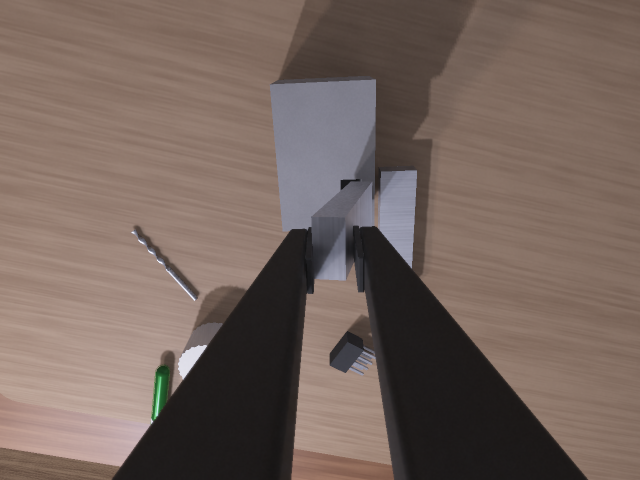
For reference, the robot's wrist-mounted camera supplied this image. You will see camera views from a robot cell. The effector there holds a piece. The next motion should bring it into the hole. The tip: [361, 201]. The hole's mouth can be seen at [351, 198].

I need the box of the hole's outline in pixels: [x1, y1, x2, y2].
[340, 179, 362, 218]
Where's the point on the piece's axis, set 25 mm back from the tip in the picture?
[354, 212]
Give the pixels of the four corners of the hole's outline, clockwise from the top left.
[340, 179], [362, 179], [362, 217], [341, 218]
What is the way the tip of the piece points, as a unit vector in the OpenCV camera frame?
[0.22, -0.26, 0.94]
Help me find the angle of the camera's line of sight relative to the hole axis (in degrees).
19
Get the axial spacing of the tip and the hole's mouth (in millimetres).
4
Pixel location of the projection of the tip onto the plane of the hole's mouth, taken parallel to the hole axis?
[361, 198]
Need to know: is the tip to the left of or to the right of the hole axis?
Right
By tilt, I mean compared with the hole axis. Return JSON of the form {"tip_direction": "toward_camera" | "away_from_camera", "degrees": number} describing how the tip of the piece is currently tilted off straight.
{"tip_direction": "away_from_camera", "degrees": 11}
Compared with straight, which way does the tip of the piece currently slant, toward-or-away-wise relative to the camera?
Away from the camera
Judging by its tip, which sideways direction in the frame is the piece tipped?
Right
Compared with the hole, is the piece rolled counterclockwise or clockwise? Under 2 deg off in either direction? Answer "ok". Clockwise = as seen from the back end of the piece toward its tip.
ok
